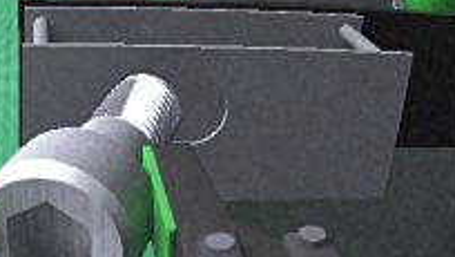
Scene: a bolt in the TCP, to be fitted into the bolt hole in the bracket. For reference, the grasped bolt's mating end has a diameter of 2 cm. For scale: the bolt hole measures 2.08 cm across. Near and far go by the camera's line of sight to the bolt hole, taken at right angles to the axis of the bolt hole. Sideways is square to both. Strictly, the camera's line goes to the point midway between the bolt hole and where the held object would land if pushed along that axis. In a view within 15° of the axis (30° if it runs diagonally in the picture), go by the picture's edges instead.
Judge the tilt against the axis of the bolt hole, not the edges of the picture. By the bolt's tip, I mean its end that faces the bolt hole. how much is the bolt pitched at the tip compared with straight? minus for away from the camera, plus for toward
-11°
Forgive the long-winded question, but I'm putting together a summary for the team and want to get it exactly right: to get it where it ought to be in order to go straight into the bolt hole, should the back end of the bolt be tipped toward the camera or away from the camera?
Away
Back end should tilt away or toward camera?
away
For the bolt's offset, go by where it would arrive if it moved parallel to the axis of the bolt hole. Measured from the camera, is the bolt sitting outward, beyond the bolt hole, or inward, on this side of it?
Inward
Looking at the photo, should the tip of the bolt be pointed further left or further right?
It should be pointed further left.
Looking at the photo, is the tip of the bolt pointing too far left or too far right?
It's pointing too far right.
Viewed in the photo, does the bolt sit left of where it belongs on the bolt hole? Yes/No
Yes
